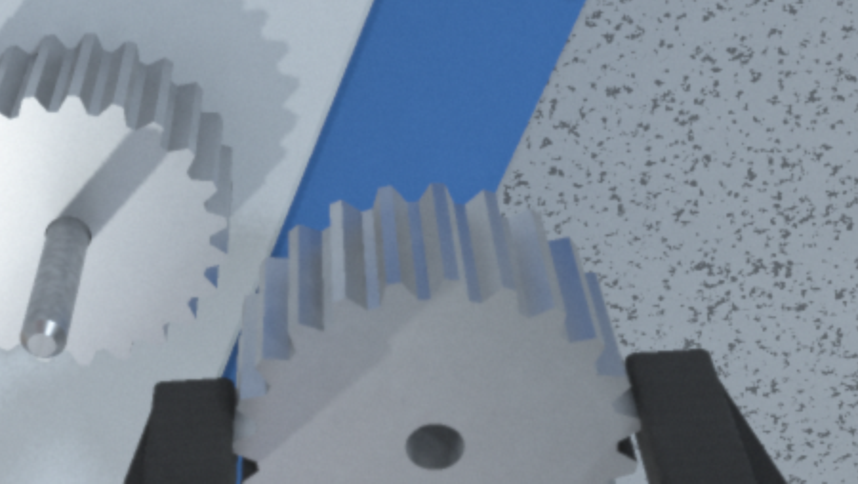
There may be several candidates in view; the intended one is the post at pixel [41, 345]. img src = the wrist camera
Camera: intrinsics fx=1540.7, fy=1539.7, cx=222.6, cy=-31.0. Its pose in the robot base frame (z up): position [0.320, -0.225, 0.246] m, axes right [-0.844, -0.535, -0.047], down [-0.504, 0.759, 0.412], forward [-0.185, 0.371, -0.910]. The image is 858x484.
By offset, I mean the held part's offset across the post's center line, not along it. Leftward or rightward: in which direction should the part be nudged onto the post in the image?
Leftward
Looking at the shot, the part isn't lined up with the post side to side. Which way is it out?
Right
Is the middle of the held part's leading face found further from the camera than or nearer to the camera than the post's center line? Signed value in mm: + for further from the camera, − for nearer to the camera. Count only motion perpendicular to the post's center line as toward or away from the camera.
-6.3
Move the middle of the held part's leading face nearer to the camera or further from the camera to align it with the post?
further
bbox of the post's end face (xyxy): [27, 333, 55, 356]
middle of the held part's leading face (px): (422, 339)
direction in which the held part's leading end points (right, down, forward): [0.05, -0.41, 0.91]
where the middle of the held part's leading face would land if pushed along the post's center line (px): (421, 326)
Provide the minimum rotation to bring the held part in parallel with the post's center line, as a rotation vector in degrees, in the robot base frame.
[0, 0, 0]
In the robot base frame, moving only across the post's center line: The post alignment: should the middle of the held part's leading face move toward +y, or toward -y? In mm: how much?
26.4 mm +y
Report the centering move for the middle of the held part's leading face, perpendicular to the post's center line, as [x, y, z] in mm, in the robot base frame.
[34.0, 26.4, 0.0]
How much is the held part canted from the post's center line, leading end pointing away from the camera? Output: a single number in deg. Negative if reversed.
0
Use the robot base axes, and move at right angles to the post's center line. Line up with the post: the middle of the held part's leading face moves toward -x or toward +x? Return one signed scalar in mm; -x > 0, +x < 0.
-34.0
